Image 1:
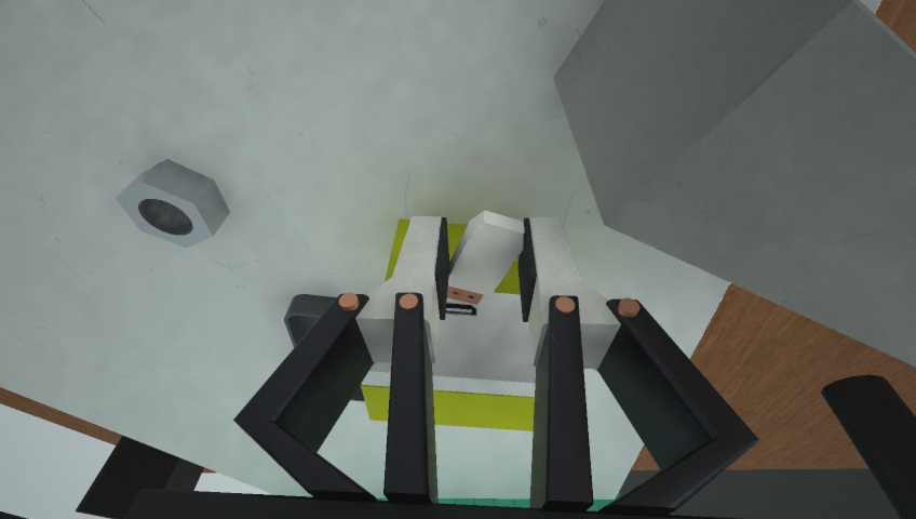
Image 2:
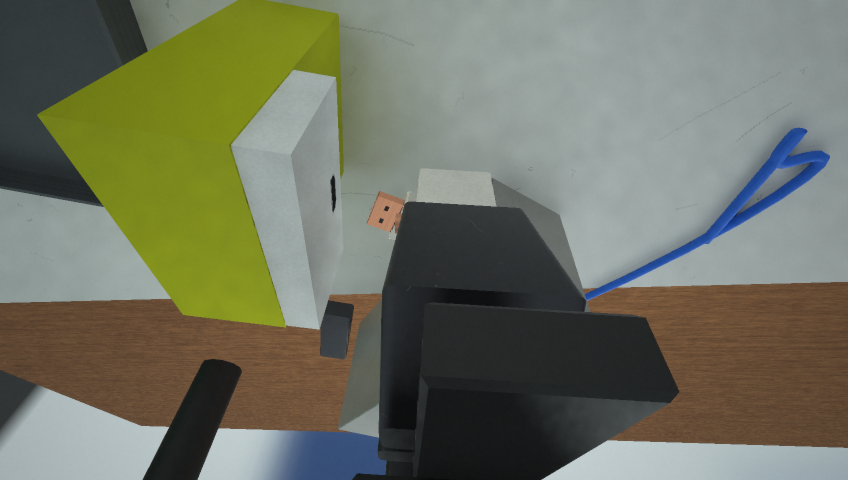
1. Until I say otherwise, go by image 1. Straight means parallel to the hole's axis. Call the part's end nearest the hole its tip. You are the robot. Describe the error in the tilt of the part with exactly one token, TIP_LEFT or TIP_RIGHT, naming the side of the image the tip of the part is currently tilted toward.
TIP_LEFT
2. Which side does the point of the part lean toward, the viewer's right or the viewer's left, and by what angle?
The viewer's left, 14.3°
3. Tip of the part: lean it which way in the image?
Right
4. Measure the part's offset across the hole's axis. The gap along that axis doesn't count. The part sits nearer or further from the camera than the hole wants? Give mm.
Nearer, 4.3 mm.
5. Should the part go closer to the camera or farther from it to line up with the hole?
Farther
